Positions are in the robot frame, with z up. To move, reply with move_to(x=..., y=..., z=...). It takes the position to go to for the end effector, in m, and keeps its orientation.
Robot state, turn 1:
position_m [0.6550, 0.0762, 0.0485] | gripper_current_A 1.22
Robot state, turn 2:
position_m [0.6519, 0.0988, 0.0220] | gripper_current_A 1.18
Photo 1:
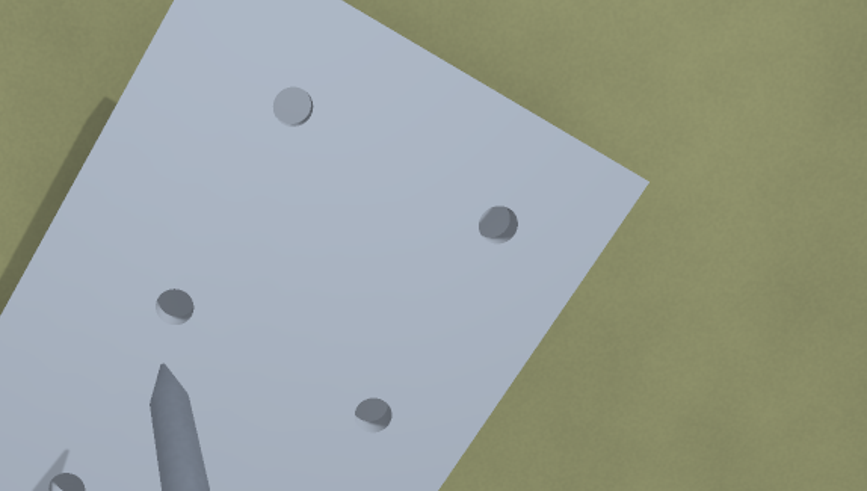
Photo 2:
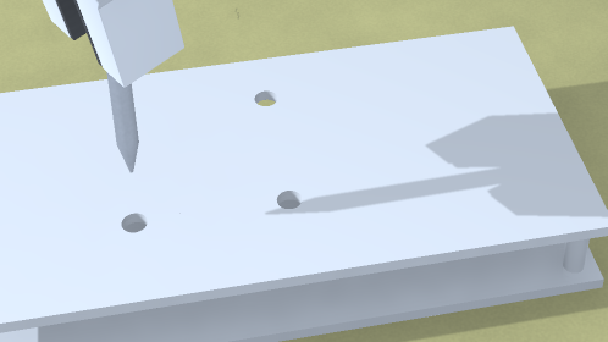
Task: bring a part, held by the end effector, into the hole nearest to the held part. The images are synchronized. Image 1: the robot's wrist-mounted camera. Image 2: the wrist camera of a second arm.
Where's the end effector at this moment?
[0.6519, 0.0988, 0.0220]
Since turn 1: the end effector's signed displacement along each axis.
[-0.0031, 0.0226, -0.0265]
